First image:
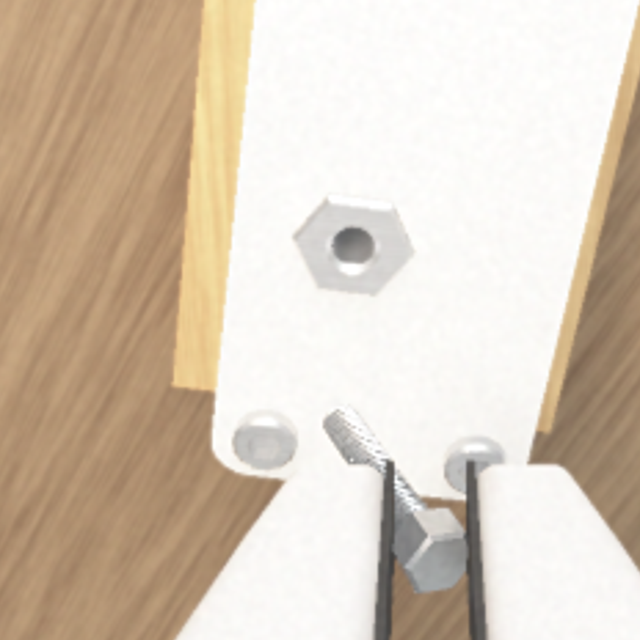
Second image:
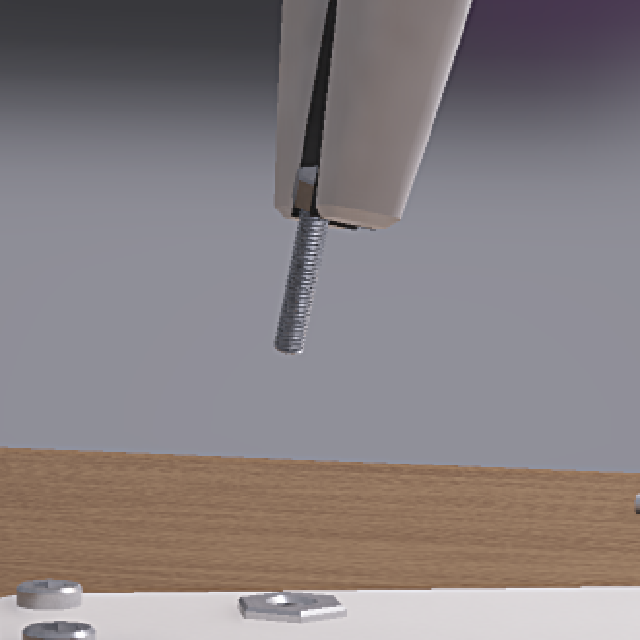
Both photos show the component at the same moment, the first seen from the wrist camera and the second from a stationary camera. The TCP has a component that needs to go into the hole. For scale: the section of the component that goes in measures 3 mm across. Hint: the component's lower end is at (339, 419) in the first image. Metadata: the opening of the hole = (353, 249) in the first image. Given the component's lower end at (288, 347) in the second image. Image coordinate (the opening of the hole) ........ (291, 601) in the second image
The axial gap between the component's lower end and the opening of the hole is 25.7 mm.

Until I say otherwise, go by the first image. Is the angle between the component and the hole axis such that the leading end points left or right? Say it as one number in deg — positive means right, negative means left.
-24

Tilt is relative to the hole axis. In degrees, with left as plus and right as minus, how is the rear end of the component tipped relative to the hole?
-24°

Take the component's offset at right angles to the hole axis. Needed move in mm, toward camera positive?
1 mm

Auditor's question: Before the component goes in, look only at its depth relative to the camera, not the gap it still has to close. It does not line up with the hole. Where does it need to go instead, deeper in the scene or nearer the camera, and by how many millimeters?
Nearer the camera, 1 mm
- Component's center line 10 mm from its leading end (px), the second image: (306, 257)
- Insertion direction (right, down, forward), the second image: [-0.03, 0.99, 0.14]
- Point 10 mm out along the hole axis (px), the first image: (348, 304)
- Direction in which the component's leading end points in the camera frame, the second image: [-0.21, 0.84, 0.50]

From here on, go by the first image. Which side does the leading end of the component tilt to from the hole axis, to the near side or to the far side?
Far side

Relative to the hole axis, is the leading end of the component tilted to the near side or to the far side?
Far side
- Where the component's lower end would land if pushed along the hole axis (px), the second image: (283, 601)
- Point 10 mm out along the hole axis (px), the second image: (293, 503)
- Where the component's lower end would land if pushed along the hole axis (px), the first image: (354, 257)
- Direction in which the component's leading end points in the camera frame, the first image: [-0.42, -0.39, 0.82]

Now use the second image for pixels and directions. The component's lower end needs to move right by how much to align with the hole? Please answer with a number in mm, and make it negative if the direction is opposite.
1

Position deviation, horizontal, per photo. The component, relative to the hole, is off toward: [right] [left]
Left

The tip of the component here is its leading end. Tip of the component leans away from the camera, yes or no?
Yes

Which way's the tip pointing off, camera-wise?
Away from the camera.
